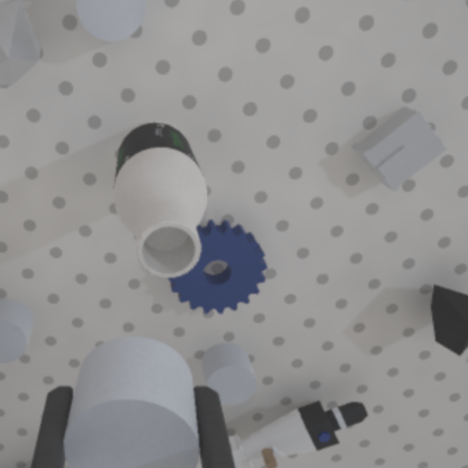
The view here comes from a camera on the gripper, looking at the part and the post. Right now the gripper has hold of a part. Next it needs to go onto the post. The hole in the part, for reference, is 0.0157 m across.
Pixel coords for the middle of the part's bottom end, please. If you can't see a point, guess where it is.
(135, 382)
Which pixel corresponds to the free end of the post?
(168, 250)
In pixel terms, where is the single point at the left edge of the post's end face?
(136, 252)
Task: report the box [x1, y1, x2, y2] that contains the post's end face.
[136, 221, 200, 278]
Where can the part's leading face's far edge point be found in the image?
(139, 425)
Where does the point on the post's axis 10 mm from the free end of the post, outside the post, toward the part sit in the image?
(172, 275)
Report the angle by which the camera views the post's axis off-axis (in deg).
29.2 degrees
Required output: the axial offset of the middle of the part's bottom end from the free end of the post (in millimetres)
22.4 mm
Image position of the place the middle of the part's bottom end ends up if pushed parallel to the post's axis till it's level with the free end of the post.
(134, 306)
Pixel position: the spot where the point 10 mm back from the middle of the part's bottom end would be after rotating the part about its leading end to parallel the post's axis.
(135, 430)
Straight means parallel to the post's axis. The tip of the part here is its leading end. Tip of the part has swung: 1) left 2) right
2
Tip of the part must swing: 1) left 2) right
1
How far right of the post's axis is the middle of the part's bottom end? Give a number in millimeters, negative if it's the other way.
-8.3
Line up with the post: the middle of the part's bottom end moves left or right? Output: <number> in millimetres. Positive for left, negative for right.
-8.3
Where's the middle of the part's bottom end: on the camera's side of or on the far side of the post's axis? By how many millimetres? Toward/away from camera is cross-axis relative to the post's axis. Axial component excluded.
far side, 13.6 mm
